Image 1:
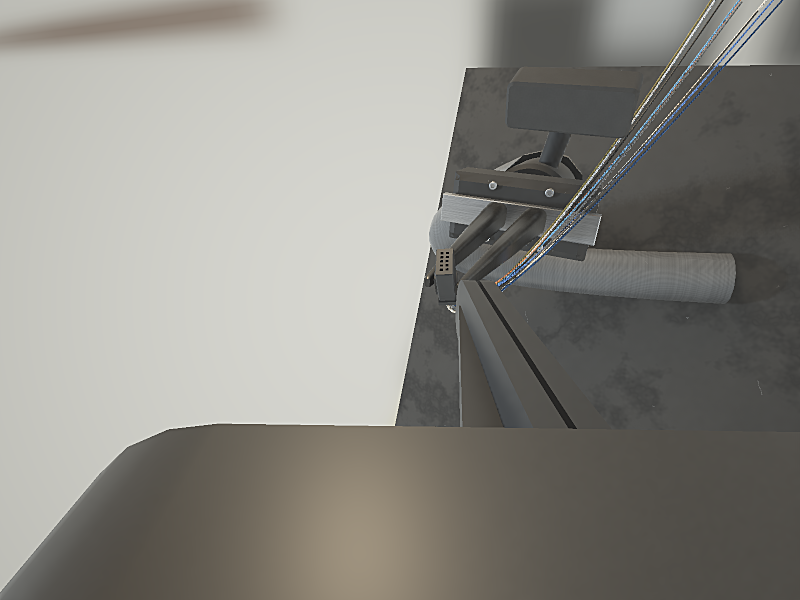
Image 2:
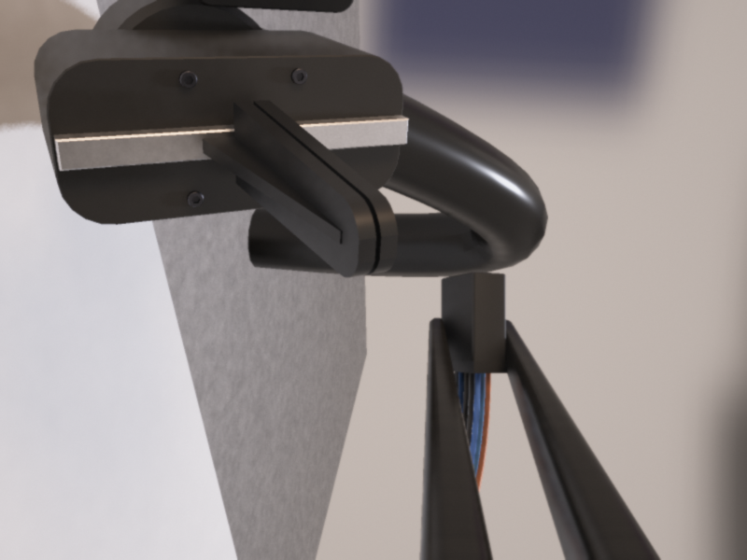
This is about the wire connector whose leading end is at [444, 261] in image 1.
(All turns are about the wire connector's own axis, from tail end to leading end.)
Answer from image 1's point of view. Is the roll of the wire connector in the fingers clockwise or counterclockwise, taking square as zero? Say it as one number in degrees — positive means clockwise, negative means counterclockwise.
-19
